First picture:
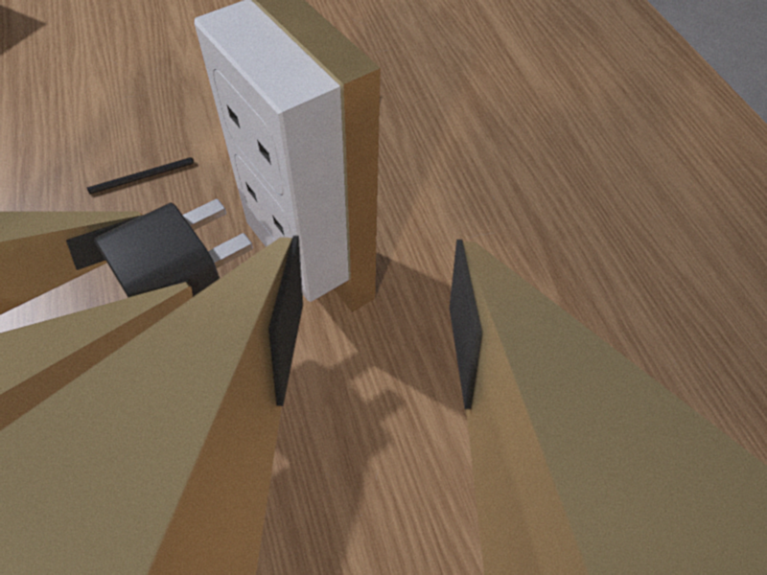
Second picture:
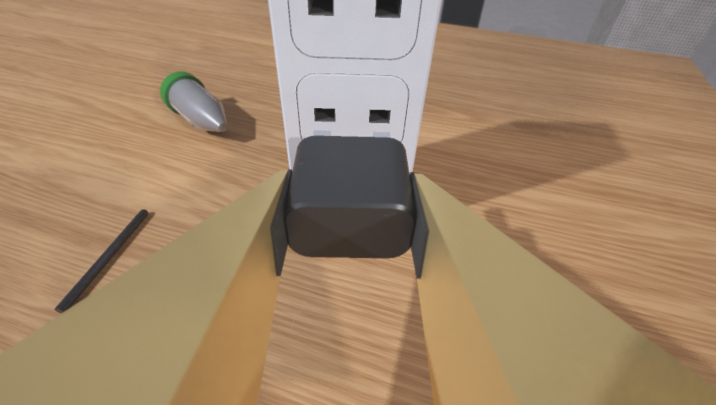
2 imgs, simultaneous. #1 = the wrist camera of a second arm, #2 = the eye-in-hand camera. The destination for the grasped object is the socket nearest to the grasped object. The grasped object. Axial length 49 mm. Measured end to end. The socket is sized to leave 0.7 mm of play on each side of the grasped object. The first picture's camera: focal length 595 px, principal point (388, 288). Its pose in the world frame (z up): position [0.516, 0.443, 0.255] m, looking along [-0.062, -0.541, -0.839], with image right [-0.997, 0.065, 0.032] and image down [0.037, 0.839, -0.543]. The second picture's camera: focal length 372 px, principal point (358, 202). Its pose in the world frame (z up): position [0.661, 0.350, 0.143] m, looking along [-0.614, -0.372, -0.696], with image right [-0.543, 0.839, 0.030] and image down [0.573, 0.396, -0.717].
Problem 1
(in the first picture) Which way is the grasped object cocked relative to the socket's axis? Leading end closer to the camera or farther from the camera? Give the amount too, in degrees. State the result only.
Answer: 0 degrees
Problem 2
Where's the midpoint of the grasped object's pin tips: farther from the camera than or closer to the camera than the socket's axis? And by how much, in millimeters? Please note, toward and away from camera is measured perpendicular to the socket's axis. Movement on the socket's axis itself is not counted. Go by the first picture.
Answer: 0.0 mm
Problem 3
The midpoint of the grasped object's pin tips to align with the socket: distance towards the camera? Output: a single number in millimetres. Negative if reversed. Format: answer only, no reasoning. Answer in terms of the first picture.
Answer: 0.0
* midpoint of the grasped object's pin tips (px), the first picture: (235, 223)
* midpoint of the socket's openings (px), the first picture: (264, 208)
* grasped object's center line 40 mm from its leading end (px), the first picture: (142, 270)
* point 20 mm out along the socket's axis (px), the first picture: (221, 230)
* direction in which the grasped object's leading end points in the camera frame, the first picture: [0.80, -0.49, 0.35]
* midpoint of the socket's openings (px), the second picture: (352, 115)
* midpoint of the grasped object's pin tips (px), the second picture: (351, 135)
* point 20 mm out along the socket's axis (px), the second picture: (351, 145)
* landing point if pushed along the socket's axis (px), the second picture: (352, 115)
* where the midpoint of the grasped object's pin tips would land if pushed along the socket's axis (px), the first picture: (264, 208)
